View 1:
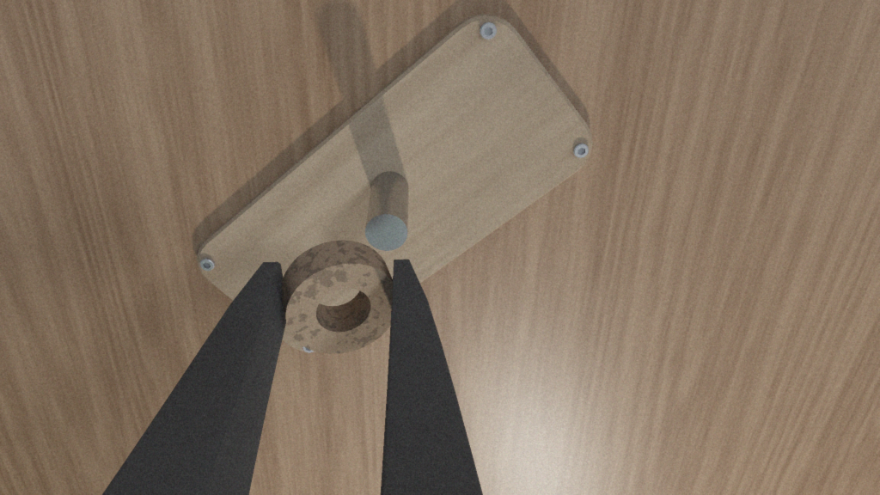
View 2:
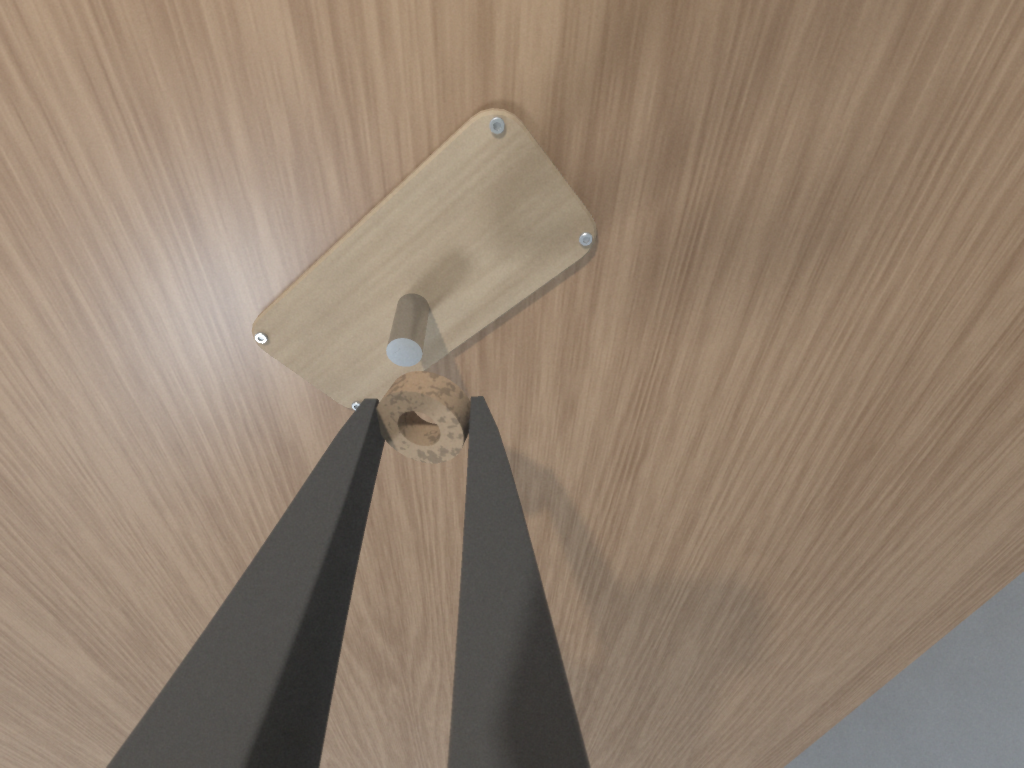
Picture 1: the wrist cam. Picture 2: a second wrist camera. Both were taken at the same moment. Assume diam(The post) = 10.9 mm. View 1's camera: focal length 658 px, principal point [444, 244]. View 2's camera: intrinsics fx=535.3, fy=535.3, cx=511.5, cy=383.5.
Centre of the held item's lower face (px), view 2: [431, 407]
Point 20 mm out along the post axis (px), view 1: [382, 276]
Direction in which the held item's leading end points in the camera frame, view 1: [-0.31, -0.54, 0.78]
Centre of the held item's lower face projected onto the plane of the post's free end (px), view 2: [438, 353]
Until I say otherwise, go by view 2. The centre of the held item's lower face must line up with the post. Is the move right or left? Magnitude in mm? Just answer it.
10.1 mm left
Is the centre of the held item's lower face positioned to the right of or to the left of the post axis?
Right
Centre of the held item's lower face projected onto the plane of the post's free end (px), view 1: [346, 231]
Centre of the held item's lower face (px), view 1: [336, 285]
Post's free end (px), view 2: [404, 352]
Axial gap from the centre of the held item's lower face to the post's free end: 24.1 mm
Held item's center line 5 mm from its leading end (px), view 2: [424, 418]
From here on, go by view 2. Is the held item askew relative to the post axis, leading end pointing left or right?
Right
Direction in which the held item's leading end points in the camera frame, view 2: [0.24, -0.58, 0.78]
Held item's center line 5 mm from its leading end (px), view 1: [340, 298]
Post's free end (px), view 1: [386, 232]
